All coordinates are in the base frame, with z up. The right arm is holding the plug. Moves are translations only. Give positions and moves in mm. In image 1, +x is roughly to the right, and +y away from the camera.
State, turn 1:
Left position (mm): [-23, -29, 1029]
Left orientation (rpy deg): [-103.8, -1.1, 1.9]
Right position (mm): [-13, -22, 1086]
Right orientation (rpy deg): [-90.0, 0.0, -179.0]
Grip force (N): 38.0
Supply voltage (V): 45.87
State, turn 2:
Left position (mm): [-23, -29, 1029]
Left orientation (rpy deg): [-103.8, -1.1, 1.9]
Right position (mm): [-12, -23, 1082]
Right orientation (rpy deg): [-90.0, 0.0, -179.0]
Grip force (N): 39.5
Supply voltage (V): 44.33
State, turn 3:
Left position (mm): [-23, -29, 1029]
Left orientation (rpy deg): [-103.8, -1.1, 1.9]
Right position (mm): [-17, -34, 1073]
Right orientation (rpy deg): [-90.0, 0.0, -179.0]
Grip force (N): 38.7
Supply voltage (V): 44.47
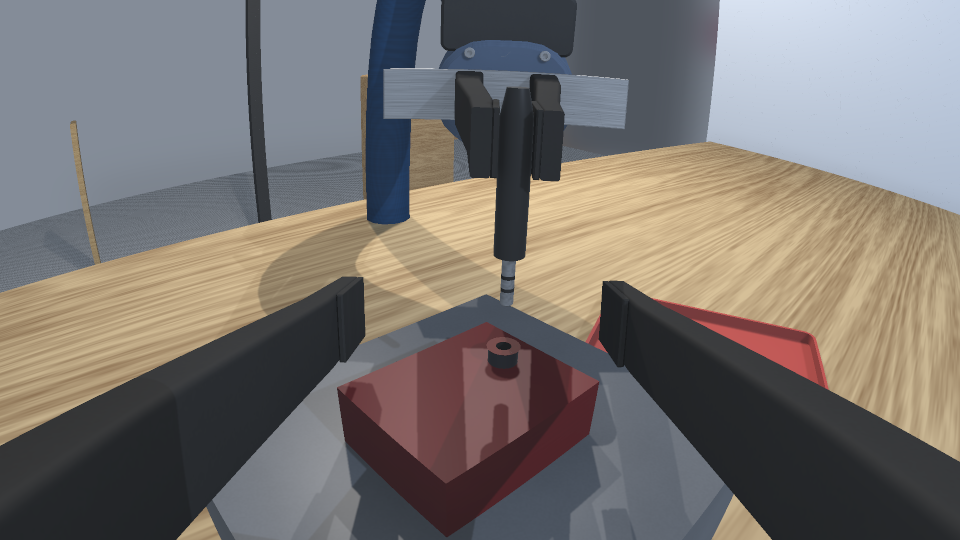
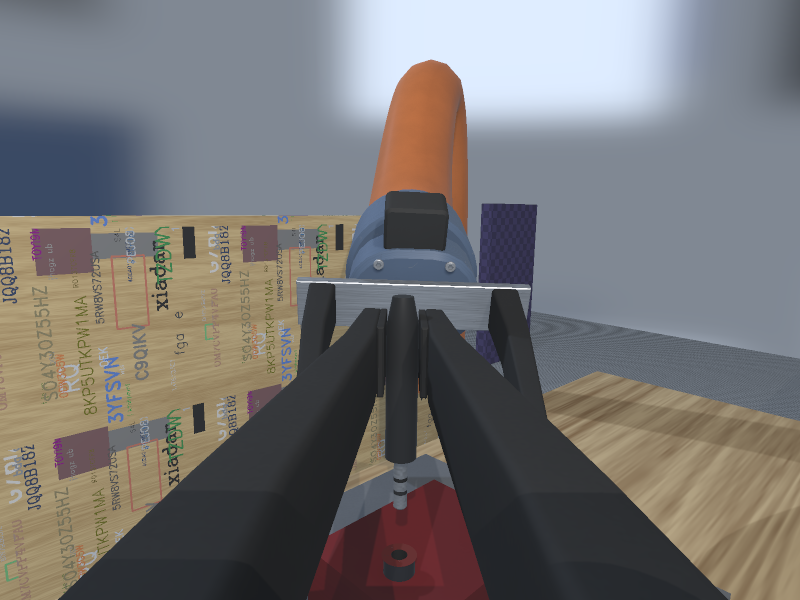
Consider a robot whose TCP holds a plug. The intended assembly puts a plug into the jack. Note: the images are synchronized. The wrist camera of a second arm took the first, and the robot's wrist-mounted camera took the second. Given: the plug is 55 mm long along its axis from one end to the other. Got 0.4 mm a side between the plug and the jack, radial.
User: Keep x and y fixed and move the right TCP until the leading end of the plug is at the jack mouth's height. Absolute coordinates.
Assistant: [-17, -34, 1060]
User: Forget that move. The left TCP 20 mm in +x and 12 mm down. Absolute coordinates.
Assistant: [-3, -29, 1017]
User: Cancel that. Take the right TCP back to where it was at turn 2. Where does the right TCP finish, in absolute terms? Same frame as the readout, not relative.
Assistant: [-12, -23, 1082]
